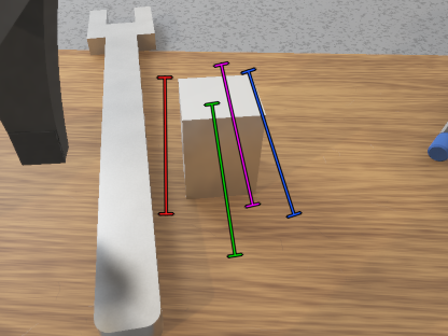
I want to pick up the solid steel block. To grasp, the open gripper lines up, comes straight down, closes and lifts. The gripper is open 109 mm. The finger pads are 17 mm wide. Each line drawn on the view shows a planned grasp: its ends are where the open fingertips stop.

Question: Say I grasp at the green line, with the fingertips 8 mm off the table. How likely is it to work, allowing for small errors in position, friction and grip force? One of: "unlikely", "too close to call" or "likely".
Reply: likely
